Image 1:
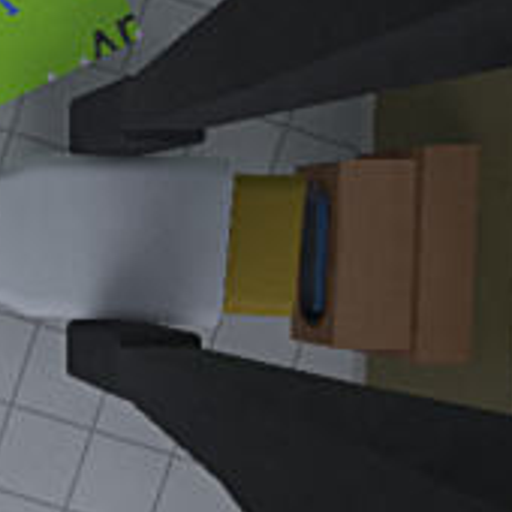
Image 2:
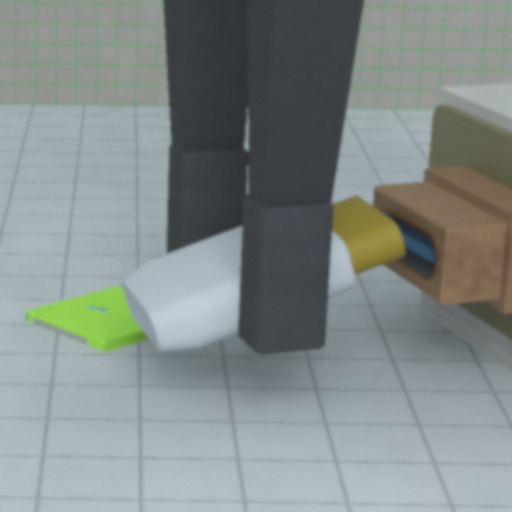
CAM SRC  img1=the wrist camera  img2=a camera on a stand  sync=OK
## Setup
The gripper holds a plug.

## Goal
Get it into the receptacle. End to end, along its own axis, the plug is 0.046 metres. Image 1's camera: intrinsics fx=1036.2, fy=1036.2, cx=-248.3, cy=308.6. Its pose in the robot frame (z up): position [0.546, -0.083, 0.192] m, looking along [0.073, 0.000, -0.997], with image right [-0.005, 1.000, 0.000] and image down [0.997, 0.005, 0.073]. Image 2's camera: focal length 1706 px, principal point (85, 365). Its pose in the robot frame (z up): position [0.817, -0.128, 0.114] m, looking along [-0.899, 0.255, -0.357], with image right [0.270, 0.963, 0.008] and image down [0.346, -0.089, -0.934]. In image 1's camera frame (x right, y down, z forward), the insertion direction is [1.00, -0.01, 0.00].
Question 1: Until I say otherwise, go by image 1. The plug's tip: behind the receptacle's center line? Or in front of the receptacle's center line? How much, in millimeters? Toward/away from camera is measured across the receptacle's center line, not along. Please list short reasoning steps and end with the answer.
Image 1: tip at (296, 246), receptacle at (314, 254)
Image 2: tip at (379, 225), receptacle at (405, 243)
Let g be the gap along the axis, d the offset away from image 1's camera, and s the offset downward in image 1
s ≈ -1.3 mm
In image 1 it looks 2.5 mm out along the axis: 0.88 g + 0.48 d = 2.5
In image 2 it looks -3.6 mm across the axis (down is positive): 0.96 d + 0.29 s = -3.6
Solving: g = 4.7 mm, d = -3.4 mm
=> 3.4 mm in front

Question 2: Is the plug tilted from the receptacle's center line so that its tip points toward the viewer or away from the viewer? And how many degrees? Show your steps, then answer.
If it were straight, the plug would be seen about 62° from end-on
It's seen about 80° from end-on
Its back end leans 80 - 62 = 18° away from the viewer, so its tip points toward the viewer
=> 18° toward

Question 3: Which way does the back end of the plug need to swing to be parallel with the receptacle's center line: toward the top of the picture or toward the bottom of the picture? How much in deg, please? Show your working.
Tip at (296, 246)
30 mm back along its center line: (95, 237)
If it were straight, that would be at (105, 248)
The difference has a component of 11.6 px toward the top of the picture
At about 6.19 px/mm, that's 11.6 / 6.19 = 1.9 mm
Its back end leans asin(1.9 / 30) = 4° that way, so its tip points toward the bottom of the picture
=> 4° down

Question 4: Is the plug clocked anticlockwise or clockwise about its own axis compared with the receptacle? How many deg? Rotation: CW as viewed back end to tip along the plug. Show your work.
Across its tip, its midline runs from (289, 316) to (302, 176)
Matched to the receptacle, that would run from (289, 316) to (302, 176)
So it's rolled about 0°
=> 0°

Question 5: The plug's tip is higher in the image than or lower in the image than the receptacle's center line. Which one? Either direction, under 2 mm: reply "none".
none
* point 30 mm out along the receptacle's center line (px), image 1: (127, 256)
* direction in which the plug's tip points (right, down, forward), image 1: [0.95, 0.07, -0.30]
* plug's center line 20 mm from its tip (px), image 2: (277, 263)
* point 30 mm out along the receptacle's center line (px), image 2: (249, 255)
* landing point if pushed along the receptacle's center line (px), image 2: (403, 223)
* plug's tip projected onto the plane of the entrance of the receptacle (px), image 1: (325, 246)

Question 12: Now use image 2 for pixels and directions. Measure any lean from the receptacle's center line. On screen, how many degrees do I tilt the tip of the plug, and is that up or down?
16°, down
